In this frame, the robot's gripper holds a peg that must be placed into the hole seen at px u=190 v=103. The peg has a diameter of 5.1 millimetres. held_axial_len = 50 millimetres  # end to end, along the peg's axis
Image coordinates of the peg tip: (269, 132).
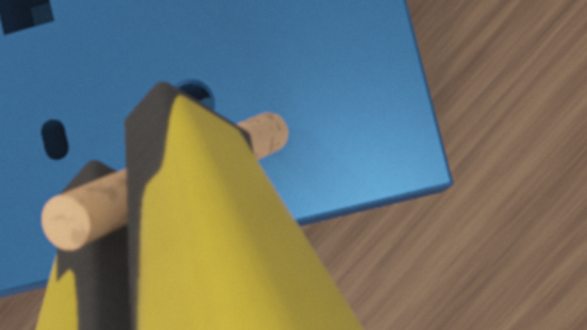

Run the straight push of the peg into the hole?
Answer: Not yet. Swing the peg's rear end 16.6 degrees right and 13.7 degrees up in the image, pivoting on its tip. Move the peg 10.7 mm left and 4.1 mm up in the image. Then slide it straight in.
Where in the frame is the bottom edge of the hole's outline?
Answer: (190, 125)
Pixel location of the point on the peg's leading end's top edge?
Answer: (267, 112)
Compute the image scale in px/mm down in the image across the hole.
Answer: 7.5
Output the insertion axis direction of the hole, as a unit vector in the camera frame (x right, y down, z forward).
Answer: [0.20, 0.03, 0.98]
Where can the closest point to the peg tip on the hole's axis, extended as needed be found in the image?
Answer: (187, 102)
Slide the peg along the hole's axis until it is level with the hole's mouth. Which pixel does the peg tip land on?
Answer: (271, 133)
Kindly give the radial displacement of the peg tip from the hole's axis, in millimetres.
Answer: 11.4 mm
